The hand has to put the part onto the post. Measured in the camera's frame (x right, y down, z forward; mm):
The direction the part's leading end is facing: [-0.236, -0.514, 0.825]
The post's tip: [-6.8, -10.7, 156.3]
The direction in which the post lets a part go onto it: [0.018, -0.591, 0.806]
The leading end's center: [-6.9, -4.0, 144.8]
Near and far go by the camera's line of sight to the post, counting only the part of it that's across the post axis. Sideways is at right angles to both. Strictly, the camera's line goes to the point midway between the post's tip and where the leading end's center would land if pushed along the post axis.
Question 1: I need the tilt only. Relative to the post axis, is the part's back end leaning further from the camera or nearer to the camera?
Nearer
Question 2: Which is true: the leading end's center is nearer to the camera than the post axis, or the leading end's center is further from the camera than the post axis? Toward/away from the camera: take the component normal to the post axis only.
Nearer
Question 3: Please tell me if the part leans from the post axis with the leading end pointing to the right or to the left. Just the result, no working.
Left
